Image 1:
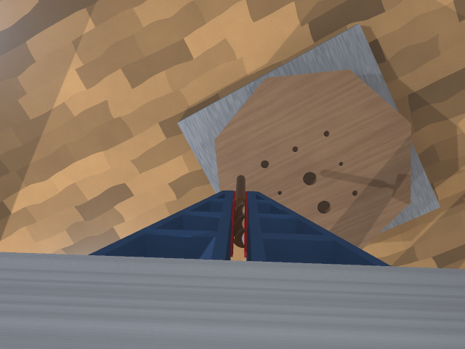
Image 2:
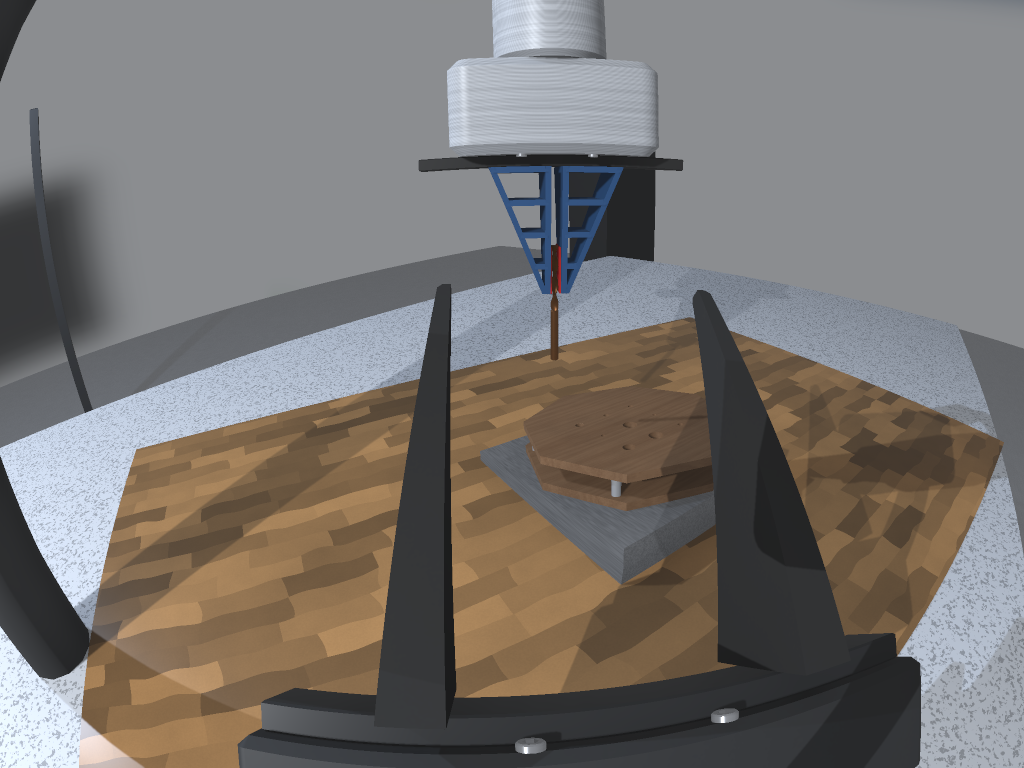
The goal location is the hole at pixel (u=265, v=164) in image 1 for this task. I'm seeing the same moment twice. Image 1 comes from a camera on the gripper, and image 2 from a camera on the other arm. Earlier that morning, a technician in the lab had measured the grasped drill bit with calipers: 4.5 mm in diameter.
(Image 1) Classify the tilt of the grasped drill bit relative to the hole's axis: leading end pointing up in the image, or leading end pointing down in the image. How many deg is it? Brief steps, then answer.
Leading end at [241, 178]
50 mm back along its center line: [239, 224]
If it were straight, that would be at [231, 211]
The difference has a component of 13.3 px down in the image
At about 2.56 px/mm, that's 13.3 / 2.56 = 5.2 mm
Its rear end leans asin(5.2 / 50) = 6° that way, so its leading end points up in the image
Answer: up, 6°
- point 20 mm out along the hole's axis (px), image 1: [264, 171]
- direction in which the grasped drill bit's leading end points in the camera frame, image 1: [0.03, -0.31, 0.95]
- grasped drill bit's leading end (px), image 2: [554, 359]
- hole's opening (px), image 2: [579, 425]
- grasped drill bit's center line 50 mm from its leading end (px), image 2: [554, 271]
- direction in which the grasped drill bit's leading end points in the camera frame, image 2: [0.03, 0.91, 0.40]
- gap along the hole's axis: 41.3 mm
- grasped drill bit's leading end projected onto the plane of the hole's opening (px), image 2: [559, 427]
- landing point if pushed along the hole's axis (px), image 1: [245, 163]
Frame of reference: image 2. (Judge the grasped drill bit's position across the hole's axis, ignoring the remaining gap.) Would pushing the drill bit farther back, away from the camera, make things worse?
No
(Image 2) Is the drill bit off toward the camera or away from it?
toward
